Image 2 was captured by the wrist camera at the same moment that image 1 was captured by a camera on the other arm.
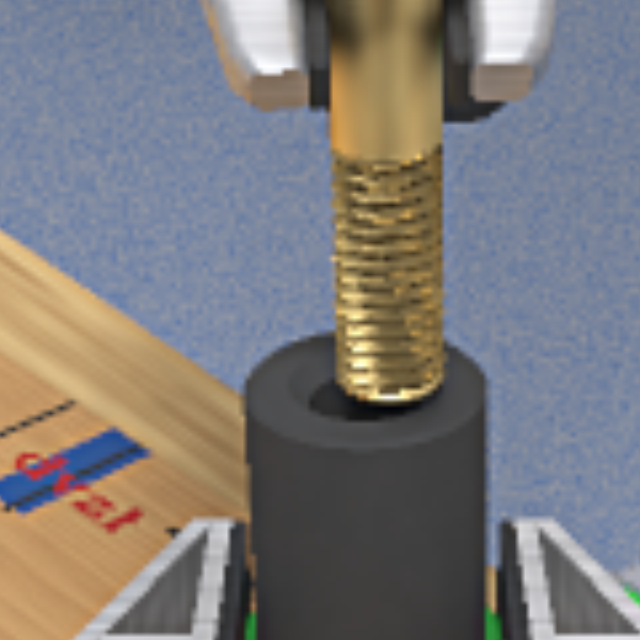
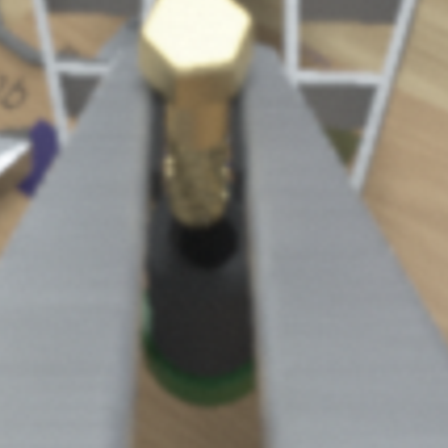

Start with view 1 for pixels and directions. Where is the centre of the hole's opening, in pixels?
(365, 382)
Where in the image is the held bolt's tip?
(390, 377)
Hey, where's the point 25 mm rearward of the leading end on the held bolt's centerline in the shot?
(384, 47)
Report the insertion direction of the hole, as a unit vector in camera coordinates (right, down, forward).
[0.02, 0.84, 0.54]
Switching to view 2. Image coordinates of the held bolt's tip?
(197, 200)
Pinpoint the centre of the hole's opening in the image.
(209, 234)
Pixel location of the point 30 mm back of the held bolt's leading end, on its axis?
(196, 70)
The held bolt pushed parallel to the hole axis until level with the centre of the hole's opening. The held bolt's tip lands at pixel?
(197, 209)
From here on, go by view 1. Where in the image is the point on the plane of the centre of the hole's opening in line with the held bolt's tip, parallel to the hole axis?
(390, 406)
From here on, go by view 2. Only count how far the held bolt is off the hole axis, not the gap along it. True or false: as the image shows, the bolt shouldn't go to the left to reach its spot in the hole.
True
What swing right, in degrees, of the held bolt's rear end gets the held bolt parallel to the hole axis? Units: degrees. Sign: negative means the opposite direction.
0.0
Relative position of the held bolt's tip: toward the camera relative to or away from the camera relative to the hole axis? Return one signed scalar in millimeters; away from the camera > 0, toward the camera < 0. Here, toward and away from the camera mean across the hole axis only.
3.8
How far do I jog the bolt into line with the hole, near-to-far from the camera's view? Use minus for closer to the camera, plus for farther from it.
-3.8 mm
